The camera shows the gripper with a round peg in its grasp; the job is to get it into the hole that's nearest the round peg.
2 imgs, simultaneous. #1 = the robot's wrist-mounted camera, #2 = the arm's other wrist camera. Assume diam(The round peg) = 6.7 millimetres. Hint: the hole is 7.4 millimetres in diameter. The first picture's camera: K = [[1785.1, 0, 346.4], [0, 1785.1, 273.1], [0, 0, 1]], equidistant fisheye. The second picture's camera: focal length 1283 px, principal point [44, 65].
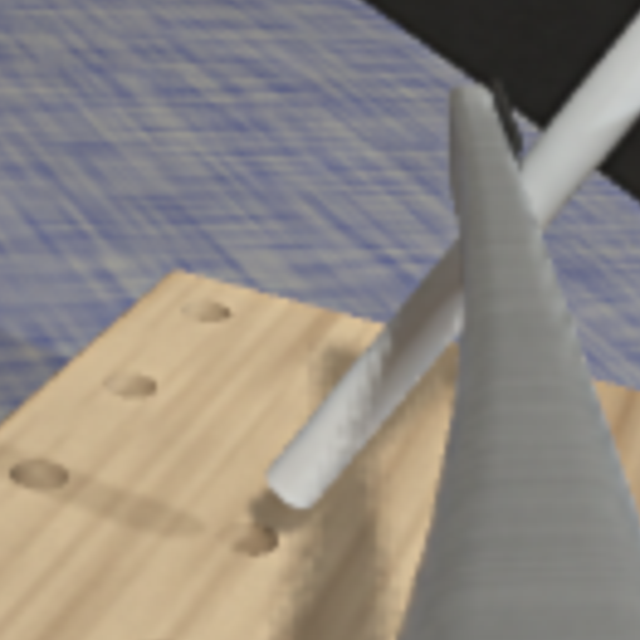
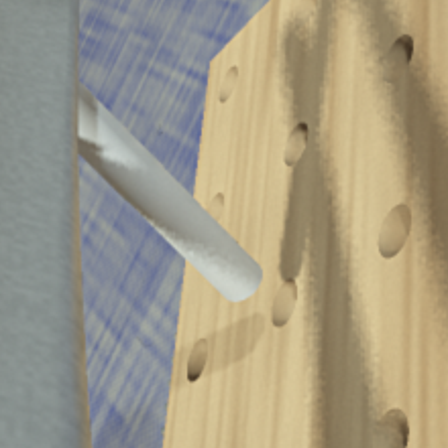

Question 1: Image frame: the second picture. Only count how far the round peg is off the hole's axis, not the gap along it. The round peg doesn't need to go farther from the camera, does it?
Yes, it does.
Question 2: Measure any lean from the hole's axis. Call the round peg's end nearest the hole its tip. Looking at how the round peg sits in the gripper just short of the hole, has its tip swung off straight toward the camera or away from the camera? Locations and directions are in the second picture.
Its tip has swung 21° away from the camera.
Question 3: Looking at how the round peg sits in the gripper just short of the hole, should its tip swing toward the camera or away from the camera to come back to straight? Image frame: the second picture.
Its tip should swing 21° toward the camera.
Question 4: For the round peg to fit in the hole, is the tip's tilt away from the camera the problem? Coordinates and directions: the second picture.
Yes
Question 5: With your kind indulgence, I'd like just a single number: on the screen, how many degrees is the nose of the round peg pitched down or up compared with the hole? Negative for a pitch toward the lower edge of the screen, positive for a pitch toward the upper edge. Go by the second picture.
-20°
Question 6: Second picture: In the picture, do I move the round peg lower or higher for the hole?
Move it lower in the picture.
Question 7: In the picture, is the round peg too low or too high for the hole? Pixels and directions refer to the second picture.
It's too high in the picture.
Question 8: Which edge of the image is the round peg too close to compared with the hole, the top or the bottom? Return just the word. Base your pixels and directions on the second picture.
top
